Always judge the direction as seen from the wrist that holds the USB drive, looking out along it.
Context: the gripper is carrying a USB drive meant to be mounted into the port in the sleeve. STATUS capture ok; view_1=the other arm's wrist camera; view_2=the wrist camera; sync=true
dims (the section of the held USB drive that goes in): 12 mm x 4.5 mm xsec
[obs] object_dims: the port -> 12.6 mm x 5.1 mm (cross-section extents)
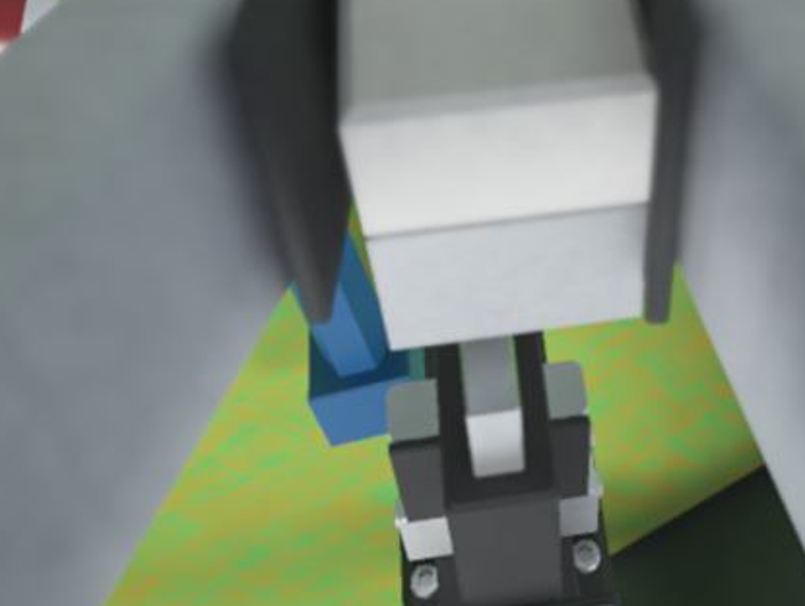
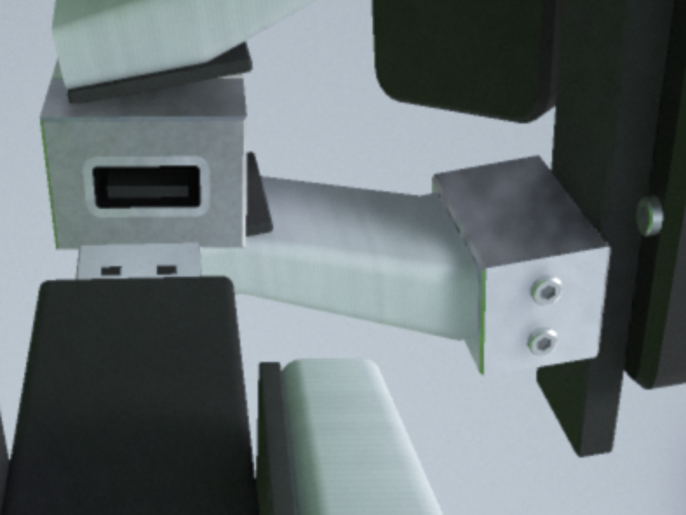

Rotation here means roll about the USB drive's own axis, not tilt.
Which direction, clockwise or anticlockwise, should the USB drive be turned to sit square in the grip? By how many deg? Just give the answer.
0.0°
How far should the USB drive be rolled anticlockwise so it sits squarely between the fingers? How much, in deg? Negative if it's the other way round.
0.0
